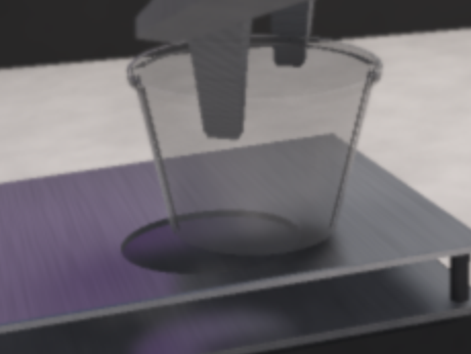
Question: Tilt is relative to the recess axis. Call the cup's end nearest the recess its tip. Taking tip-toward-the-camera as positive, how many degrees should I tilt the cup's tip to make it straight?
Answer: 3 degrees
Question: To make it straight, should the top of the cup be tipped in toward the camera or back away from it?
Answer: It should be tipped 3 degrees back away from the camera.
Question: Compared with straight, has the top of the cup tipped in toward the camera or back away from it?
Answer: It has tipped 3 degrees in toward the camera.
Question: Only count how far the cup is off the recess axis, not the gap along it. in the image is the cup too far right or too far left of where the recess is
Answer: too far right
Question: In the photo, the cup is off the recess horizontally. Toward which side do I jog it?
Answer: The left side
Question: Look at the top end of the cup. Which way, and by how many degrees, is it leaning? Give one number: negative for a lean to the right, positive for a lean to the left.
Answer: -3°
